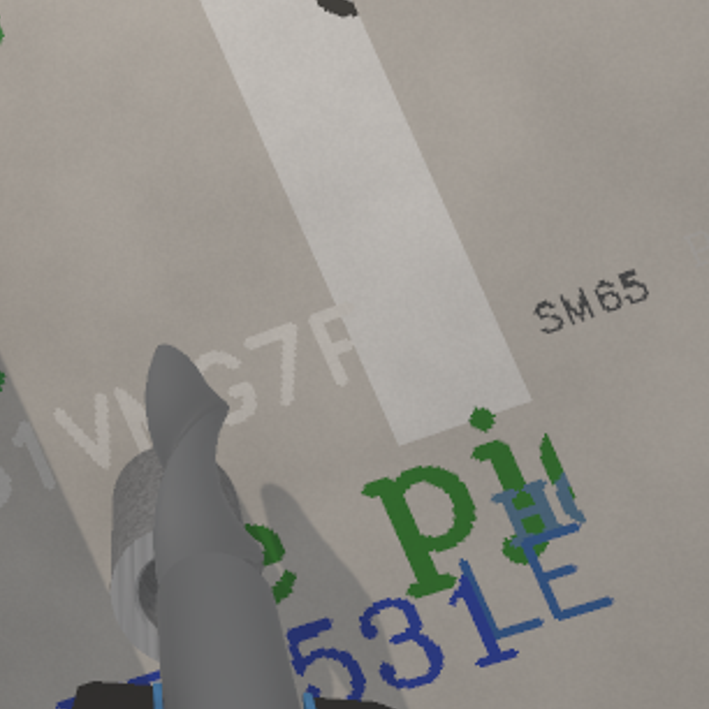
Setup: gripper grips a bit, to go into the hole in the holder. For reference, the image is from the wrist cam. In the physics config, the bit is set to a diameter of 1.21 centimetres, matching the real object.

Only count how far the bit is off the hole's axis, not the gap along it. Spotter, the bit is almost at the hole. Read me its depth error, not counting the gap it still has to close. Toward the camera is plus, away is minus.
+40 mm
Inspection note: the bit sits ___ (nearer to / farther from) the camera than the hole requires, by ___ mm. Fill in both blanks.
Nearer to, 40 mm
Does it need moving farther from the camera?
Yes.
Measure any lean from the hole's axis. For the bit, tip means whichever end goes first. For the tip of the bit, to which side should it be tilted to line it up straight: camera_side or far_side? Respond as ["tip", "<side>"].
["tip", "far_side"]
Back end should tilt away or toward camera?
toward
